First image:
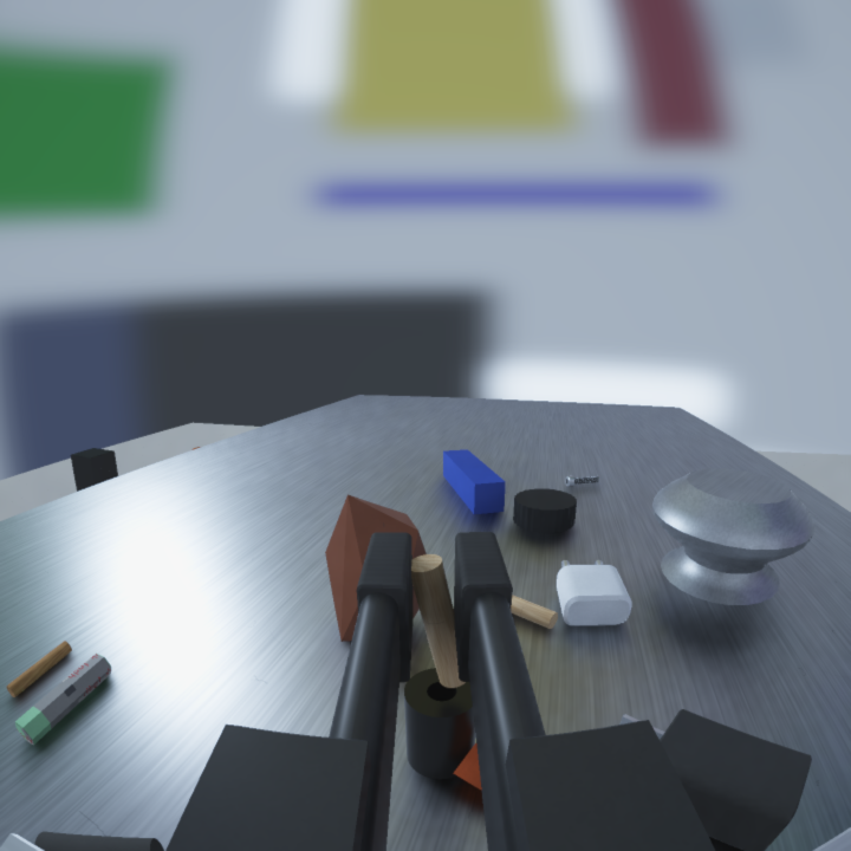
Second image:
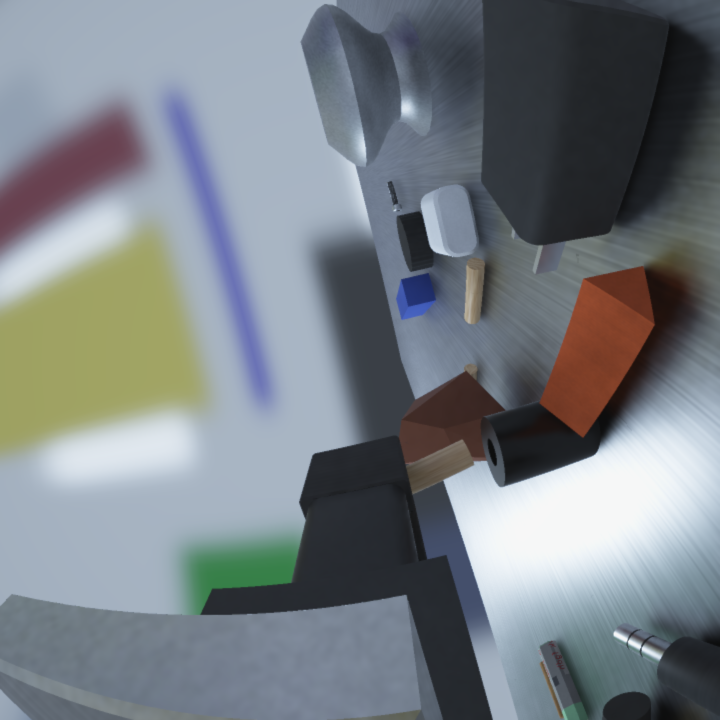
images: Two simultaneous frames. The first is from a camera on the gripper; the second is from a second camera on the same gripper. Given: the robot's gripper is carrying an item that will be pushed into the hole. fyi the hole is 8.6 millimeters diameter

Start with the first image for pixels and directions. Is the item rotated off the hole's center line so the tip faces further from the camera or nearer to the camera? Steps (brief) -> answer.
If it were straight, the item would be seen about 48° from end-on
It's seen about 47° from end-on
Its rear end leans 48 - 47 = 1° nearer to the camera, so its tip points further from the camera
Answer: Further

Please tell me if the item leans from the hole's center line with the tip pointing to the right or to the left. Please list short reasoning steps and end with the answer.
Tip at (454, 677)
30 mm back along its center line: (432, 591)
If it were straight, that would be at (457, 587)
The difference has a component of 25.1 px to the left
At about 4.11 px/mm, that's 25.1 / 4.11 = 6.1 mm
Its rear end leans asin(6.1 / 30) = 12° that way, so its tip points to the right
Answer: Right

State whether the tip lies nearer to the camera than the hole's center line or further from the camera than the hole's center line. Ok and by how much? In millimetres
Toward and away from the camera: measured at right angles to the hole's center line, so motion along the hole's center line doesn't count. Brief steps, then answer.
The first image: tip at (454, 677), hole at (441, 691)
The second image: tip at (468, 452), hole at (492, 452)
Let g be the gap along the axis, d the offset away from the first image's camera, and s the offset to the right in the first image
s ≈ 3.4 mm
In the first image it looks 4.0 mm out along the axis: 0.72 g + 0.7 d - 0.01 s = 4.0
In the second image it looks 6.6 mm out along the axis: 0.98 g + 0.19 d - 0.12 s = 6.6
Solving: g = 7.5 mm, d = -2.0 mm
Answer: 2.0 mm nearer

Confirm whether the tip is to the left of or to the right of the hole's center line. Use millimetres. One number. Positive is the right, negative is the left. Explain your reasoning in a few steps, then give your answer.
Tip at (454, 677), hole at (441, 691)
Gap along the axis ≈ 7.5 mm
Pushed straight in, it lands at (453, 695)
Its miss has a component of 11.9 px to the right
Scale that way ≈ 3.52 px/mm
Offset = 11.9 / 3.52 = 3.4 mm
Answer: 3.4
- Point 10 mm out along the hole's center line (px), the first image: (442, 666)
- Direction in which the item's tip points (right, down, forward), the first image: [0.21, 0.96, 0.20]
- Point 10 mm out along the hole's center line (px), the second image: (459, 461)
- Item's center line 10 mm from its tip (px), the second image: (436, 467)
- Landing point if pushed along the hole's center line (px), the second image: (493, 445)
